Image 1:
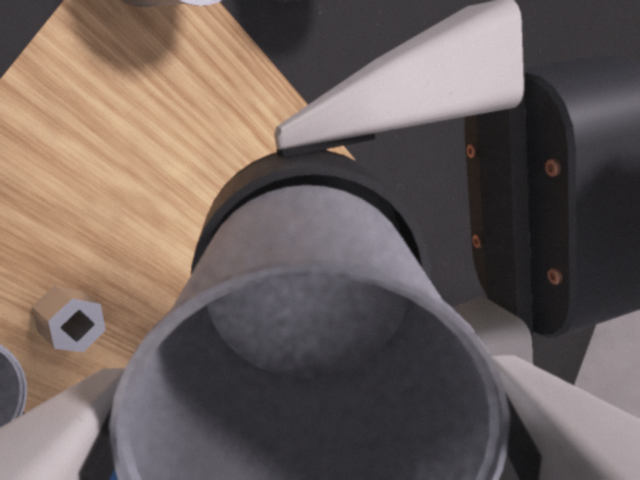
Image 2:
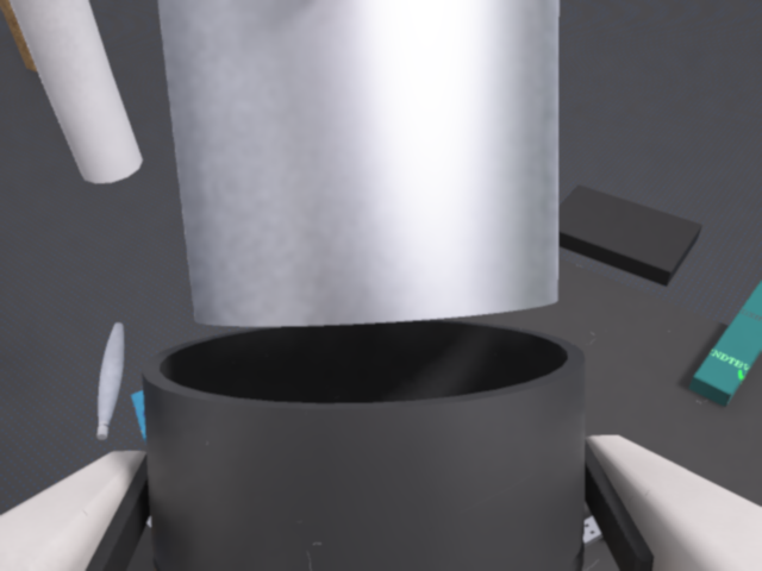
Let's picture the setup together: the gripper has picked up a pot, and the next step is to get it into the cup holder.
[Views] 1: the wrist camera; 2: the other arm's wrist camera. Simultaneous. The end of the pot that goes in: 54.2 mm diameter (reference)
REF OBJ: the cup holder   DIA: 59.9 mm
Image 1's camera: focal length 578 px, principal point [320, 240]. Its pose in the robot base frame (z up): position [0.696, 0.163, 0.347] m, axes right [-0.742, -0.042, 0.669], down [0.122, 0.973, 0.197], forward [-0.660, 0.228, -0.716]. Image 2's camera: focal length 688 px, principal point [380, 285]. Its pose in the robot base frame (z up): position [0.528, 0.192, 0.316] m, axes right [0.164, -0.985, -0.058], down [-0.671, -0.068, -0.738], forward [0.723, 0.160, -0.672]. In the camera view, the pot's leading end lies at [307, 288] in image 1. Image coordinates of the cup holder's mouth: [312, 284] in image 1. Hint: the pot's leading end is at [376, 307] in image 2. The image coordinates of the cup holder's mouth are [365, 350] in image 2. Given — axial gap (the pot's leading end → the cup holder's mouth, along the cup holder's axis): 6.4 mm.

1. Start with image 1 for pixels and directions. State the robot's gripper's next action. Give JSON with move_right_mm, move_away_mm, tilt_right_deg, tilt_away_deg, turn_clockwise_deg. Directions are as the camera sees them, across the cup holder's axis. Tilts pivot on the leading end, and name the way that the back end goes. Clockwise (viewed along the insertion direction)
{"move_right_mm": 1.5, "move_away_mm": 2.0, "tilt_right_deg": 4, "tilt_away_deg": -2, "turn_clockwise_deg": 0}
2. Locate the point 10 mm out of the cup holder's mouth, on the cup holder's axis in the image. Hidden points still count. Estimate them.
[315, 299]
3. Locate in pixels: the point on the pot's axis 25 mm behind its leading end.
[308, 337]
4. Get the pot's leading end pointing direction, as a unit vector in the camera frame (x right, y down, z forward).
[-0.03, -0.34, 0.94]
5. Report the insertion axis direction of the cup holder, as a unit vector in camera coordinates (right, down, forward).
[-0.09, -0.30, 0.95]
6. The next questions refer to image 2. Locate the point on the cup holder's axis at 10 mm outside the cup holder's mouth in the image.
[363, 285]
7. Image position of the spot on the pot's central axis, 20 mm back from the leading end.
[369, 177]
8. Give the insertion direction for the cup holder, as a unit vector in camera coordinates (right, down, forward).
[0.02, 0.99, 0.10]
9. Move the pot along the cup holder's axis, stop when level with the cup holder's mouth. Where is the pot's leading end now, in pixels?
[377, 348]
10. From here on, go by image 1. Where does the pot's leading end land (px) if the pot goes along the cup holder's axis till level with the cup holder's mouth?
[305, 279]
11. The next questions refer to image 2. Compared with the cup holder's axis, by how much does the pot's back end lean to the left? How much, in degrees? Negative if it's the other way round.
2
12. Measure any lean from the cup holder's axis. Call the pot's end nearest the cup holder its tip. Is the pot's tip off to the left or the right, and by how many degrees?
The right, 2°
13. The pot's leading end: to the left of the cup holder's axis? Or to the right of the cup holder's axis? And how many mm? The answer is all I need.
Right, 2.0 mm
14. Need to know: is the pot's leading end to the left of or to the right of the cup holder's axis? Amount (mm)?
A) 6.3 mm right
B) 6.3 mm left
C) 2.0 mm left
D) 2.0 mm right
D
